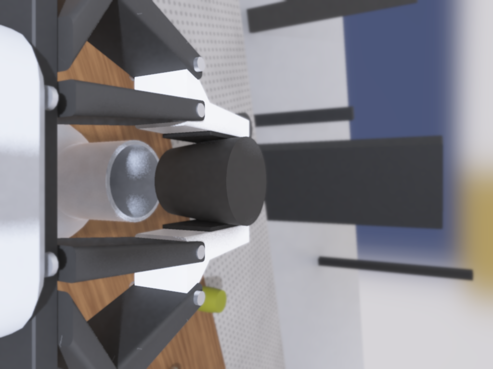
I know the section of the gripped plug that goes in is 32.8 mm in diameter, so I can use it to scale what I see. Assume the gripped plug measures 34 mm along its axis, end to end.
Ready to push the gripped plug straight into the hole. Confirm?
Yes. It's lined up and straight, so push it straight in.
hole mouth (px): [137, 181]
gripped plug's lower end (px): [176, 181]
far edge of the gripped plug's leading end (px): [195, 181]
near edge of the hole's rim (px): [109, 181]
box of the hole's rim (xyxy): [109, 144, 161, 217]
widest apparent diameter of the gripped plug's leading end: 66 px
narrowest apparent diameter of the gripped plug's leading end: 41 px
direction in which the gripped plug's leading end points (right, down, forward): [-0.90, 0.00, 0.44]
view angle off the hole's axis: 48°
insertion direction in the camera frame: [-0.90, 0.00, 0.44]
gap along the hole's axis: 21.4 mm
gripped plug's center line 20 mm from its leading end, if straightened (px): [216, 181]
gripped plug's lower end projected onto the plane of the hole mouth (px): [137, 181]
